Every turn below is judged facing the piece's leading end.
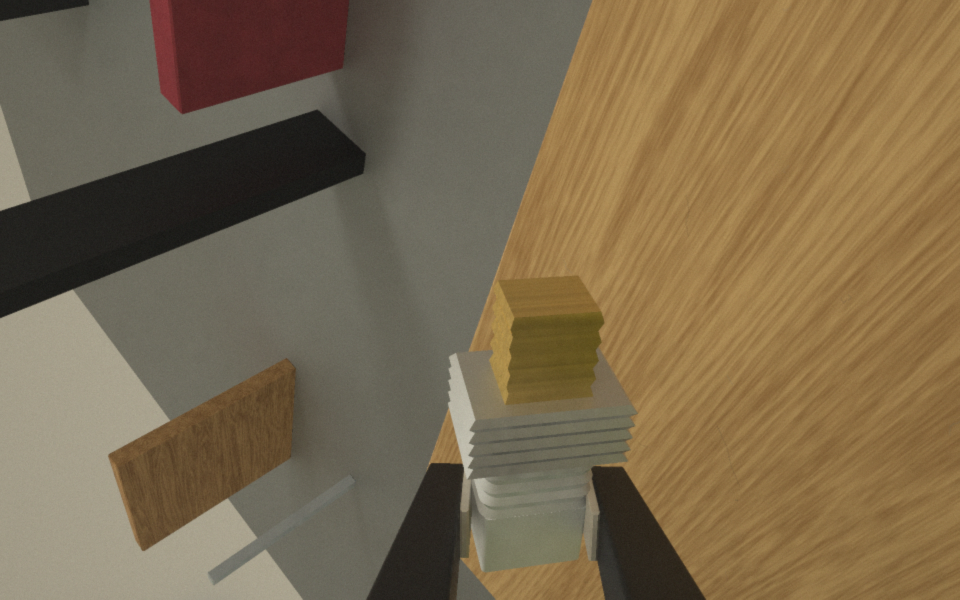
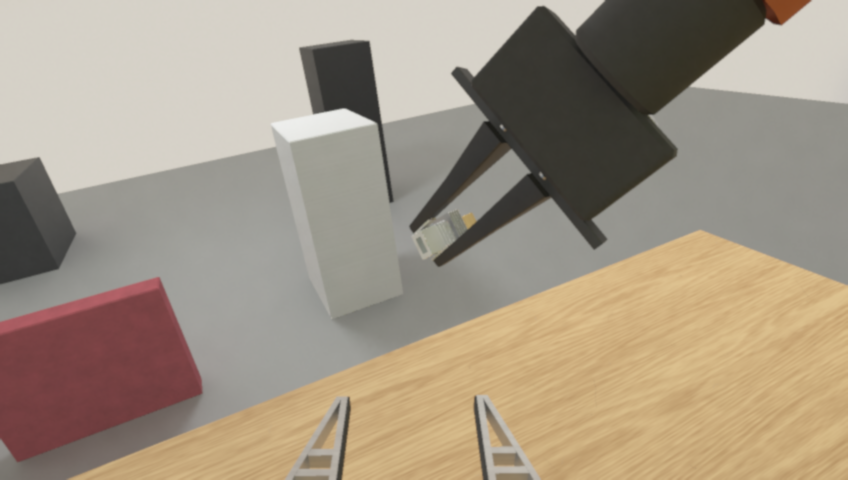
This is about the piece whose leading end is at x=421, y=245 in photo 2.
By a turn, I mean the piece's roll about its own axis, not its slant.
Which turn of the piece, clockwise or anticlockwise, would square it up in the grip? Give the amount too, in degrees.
13 degrees anticlockwise
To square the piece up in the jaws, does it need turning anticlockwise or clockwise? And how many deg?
13 degrees anticlockwise
